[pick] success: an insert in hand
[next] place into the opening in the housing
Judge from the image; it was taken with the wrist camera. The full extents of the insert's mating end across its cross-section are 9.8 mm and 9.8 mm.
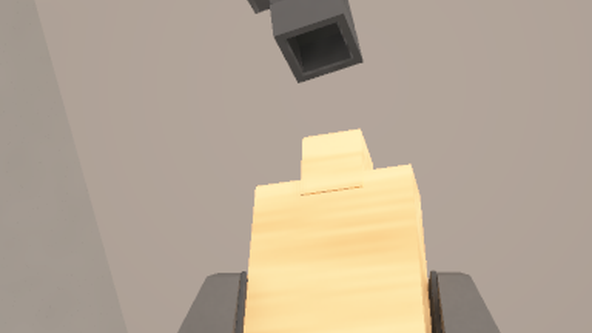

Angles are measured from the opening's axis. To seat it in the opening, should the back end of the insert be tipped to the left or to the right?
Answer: right
